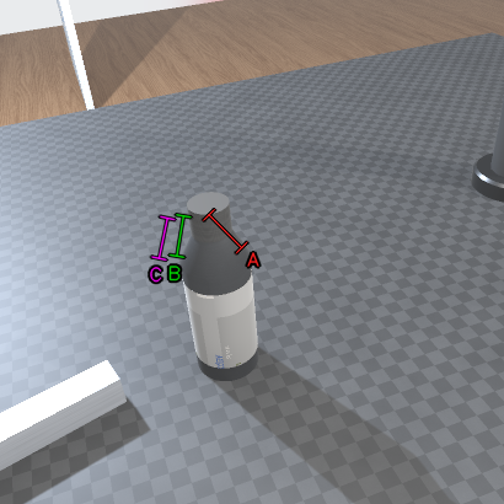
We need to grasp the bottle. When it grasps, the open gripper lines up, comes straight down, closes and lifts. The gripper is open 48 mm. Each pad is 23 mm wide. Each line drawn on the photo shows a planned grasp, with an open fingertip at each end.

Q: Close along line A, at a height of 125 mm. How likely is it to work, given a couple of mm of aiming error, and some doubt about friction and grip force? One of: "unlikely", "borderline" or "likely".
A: likely
